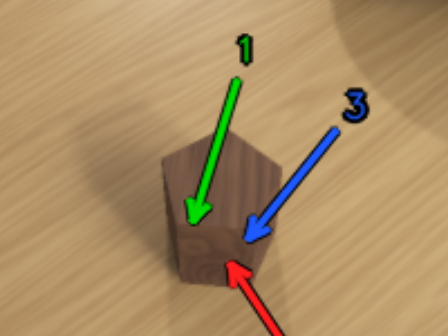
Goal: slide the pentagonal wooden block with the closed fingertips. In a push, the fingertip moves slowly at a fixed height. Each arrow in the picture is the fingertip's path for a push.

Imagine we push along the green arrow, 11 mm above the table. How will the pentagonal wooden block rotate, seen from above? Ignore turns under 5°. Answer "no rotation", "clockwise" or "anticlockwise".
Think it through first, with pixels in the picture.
The push goes from [236, 81] to [193, 220].
In the picture, it goes mostly down.
The center of mass is at [219, 213]. Projected to the push's height, it's at [219, 225].
The push's line passes left of the center of mass.
Pushing down, left of the center of mass, turns it counterclockwise.
Answer: anticlockwise
